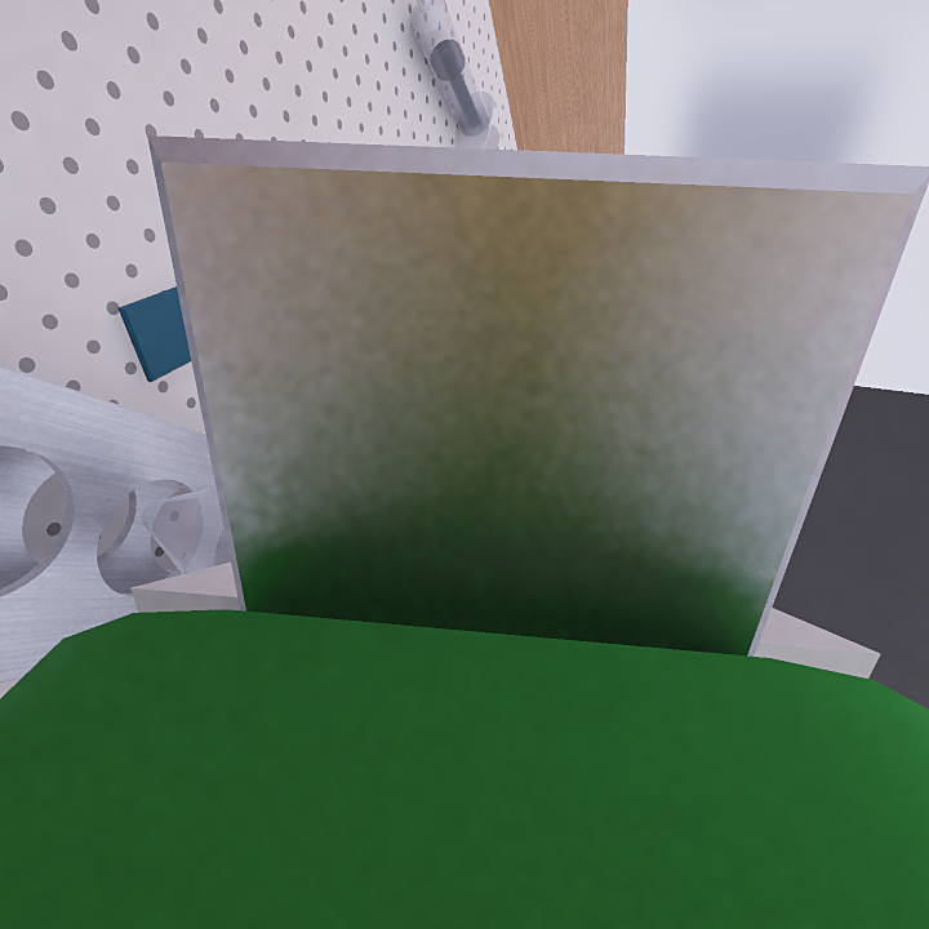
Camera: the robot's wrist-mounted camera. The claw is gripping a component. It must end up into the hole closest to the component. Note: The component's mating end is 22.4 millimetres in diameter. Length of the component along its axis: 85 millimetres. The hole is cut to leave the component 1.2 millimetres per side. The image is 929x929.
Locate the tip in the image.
x=153, y=514
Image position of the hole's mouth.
x=155, y=537
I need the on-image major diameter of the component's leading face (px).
29 px
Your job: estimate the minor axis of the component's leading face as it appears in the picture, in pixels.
22 px
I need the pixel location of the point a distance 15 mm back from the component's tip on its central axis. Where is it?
x=210, y=531
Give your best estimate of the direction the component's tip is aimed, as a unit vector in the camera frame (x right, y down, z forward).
[-0.93, -0.19, 0.31]
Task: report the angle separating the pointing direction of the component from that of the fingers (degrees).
73 degrees
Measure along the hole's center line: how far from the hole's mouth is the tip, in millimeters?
0 mm
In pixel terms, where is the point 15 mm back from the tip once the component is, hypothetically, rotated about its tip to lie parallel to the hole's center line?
x=210, y=530
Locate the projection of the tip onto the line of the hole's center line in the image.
x=156, y=537
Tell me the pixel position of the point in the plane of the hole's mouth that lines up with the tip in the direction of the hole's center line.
x=153, y=514
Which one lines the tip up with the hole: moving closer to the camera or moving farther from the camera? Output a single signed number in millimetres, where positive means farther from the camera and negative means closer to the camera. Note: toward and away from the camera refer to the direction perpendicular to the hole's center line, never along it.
3
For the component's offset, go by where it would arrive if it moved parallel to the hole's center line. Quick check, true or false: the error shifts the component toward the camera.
True
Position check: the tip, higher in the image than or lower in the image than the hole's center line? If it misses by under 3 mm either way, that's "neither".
Higher
